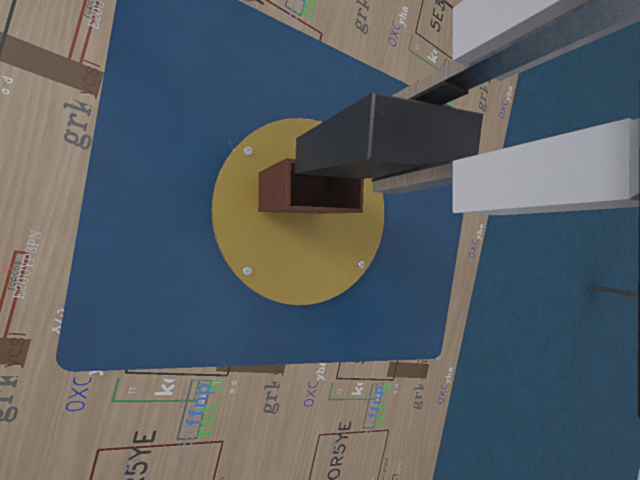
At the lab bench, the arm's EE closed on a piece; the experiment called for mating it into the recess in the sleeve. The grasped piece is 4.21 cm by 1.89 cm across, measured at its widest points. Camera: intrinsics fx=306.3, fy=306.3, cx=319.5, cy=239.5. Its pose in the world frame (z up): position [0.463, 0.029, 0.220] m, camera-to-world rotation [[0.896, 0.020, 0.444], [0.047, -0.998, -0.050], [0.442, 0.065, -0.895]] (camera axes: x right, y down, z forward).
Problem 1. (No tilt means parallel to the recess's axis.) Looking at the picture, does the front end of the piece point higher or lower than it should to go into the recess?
higher

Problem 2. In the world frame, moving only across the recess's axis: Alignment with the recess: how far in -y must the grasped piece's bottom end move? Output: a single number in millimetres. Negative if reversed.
15.0

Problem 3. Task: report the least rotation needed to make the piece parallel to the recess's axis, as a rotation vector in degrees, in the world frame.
[-5, 6, 0]

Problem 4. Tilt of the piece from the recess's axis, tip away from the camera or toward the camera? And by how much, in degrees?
away, 8°

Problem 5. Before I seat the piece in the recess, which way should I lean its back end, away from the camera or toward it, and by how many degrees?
Away from the camera, by 8 degrees.

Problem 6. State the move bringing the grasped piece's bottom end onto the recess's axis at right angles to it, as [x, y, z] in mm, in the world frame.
[2.3, -15.0, 0.0]
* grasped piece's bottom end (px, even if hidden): (330,159)
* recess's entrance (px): (327,187)
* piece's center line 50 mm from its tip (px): (374,148)
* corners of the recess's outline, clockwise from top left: (290,162), (361,170), (360,208), (290,205)
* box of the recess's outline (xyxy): [290, 162, 361, 208]
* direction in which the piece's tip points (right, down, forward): [-0.33, -0.15, 0.93]
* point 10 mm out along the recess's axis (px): (335,185)
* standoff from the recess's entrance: 6.6 mm
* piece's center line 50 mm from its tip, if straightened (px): (386,139)
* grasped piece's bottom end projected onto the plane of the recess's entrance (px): (325,161)
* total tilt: 8°
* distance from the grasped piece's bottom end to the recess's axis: 15.1 mm
